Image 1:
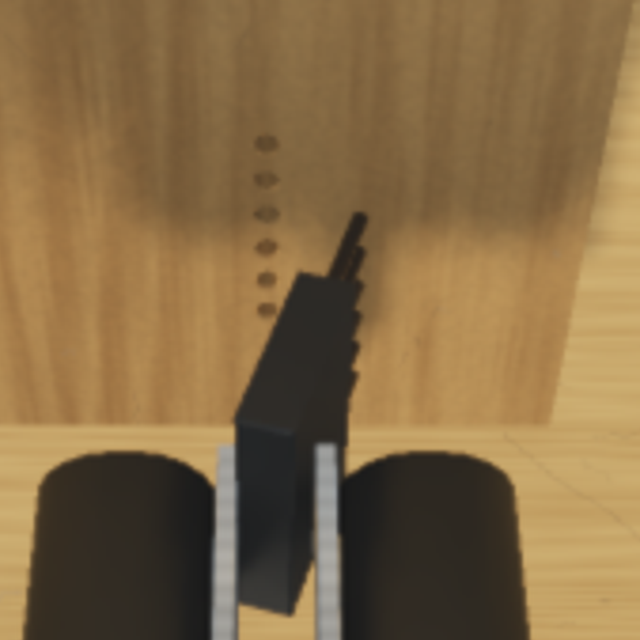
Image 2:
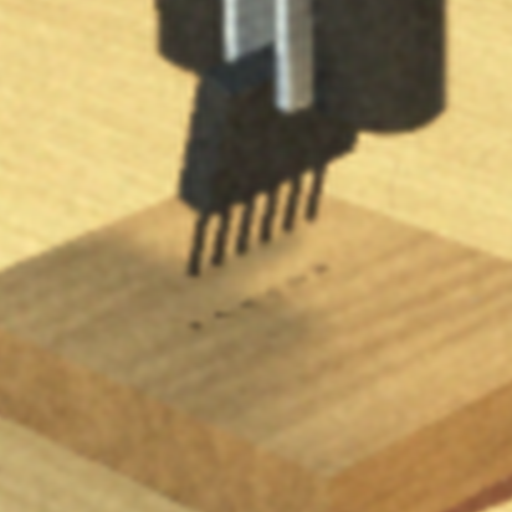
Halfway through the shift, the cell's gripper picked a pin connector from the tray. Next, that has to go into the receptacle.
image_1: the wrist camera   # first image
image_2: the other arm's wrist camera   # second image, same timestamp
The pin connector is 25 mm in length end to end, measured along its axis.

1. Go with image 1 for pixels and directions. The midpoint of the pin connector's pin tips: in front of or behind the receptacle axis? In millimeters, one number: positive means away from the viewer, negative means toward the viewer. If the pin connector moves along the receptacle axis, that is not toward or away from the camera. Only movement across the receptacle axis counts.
6.2
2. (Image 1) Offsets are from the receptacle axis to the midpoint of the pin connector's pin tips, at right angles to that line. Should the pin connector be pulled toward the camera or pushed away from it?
pulled
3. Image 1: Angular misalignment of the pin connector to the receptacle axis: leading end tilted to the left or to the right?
Right
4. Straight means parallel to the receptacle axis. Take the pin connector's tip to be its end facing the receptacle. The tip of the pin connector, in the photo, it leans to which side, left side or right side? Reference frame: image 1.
right
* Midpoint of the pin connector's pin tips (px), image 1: [355, 300]
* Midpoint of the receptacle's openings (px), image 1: [267, 233]
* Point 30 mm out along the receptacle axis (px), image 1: [265, 531]
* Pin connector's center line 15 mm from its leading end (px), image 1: [302, 430]
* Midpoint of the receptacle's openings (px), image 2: [260, 296]
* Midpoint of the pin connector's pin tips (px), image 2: [251, 245]
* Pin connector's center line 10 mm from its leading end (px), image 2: [267, 169]
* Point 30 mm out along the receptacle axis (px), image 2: [249, 18]
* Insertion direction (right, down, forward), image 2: [0.04, 0.85, 0.53]
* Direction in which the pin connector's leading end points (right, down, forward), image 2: [-0.17, 0.69, 0.70]
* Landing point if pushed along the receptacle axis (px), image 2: [252, 257]
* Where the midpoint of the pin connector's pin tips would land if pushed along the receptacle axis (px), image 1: [355, 287]
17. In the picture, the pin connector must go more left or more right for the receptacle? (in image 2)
More right
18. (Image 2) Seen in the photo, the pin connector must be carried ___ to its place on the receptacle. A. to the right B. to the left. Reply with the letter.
A
